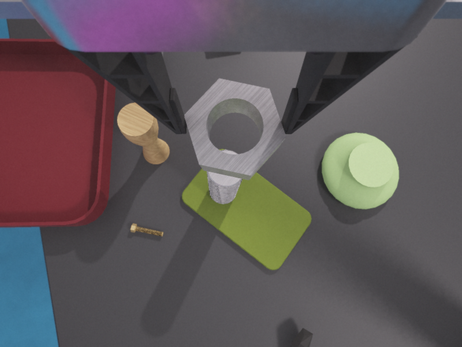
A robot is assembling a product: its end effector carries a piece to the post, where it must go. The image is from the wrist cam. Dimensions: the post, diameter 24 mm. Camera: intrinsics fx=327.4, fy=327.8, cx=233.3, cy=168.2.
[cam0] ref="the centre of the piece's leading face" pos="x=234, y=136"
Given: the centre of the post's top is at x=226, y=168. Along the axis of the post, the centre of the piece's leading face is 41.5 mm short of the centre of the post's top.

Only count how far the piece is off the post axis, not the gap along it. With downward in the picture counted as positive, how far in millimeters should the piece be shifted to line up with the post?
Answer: +6.0 mm
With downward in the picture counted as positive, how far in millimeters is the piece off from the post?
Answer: -6.0 mm
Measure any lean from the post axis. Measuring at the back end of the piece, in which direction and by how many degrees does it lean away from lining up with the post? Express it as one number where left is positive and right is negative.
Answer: +3.1°
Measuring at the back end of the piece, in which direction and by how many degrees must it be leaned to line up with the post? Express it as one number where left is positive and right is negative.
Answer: -3.1°
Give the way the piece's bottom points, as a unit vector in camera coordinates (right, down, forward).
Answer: [0.00, 0.13, 0.99]
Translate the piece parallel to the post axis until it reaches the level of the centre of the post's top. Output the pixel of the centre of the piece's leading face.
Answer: x=230, y=158
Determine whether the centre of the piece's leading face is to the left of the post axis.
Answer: no
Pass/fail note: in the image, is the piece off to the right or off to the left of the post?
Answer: Off to the right
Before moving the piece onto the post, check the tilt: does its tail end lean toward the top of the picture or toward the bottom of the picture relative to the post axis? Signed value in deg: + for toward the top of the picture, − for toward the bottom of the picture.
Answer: -5.3
